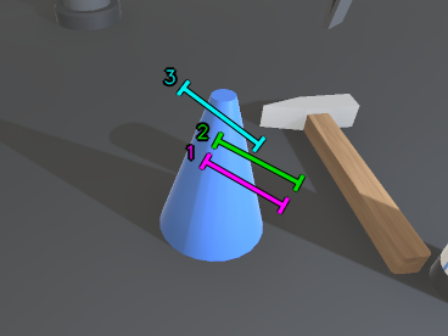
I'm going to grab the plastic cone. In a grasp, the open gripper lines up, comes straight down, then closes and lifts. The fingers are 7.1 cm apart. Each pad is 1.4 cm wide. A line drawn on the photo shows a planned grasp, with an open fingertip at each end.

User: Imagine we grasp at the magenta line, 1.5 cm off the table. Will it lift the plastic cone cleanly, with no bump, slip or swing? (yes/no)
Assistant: no
